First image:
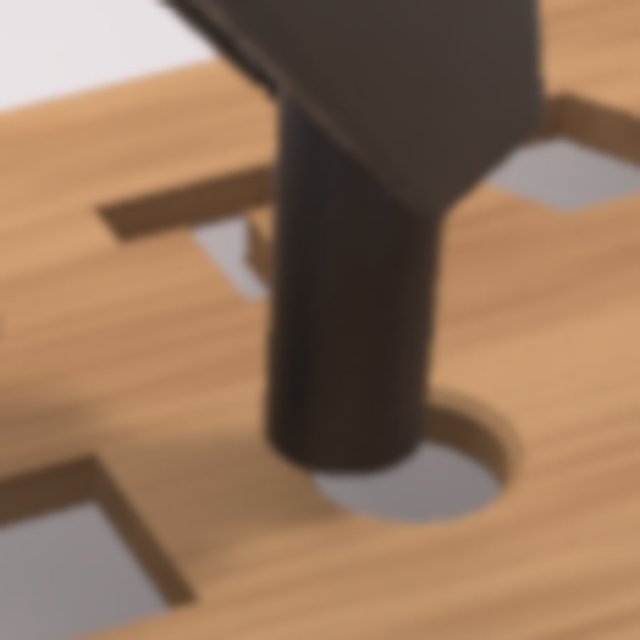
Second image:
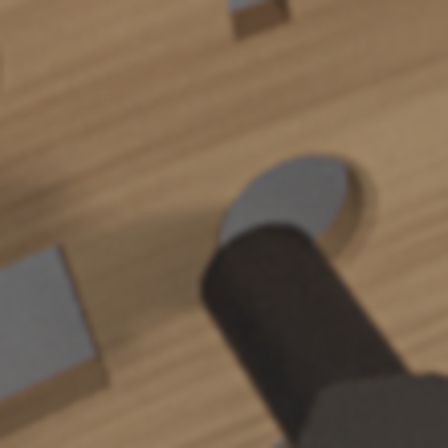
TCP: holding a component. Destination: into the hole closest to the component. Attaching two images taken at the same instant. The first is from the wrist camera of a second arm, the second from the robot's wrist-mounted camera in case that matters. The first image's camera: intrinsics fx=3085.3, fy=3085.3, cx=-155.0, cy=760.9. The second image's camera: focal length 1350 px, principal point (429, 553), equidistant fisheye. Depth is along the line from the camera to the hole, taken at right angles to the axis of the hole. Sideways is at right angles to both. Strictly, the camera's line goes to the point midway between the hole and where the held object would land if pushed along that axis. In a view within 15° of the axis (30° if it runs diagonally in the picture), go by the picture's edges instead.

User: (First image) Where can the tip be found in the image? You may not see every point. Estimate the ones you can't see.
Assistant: (343, 427)
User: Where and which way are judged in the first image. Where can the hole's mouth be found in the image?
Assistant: (410, 451)
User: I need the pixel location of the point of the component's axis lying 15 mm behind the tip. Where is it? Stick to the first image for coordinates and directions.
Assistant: (355, 261)
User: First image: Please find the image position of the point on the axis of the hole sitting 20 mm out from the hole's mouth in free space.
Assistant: (431, 231)
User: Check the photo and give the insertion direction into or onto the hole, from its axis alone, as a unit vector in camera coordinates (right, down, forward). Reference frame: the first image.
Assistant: [0.05, 0.72, 0.69]
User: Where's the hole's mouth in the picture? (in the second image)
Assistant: (298, 228)
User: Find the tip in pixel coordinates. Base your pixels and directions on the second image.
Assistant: (259, 275)
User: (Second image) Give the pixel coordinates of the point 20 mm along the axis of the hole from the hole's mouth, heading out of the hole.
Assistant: (394, 355)
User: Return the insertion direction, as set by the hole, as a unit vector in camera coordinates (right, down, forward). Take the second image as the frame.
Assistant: [-0.48, -0.70, 0.52]
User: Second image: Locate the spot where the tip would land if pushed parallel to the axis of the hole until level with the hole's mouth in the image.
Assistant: (242, 251)
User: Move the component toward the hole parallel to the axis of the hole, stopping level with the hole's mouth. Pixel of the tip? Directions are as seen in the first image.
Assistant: (340, 470)
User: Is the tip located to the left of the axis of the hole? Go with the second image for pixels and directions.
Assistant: yes
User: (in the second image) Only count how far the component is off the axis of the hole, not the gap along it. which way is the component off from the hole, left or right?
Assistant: left
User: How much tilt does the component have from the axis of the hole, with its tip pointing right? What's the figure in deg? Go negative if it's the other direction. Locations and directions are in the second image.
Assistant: 0
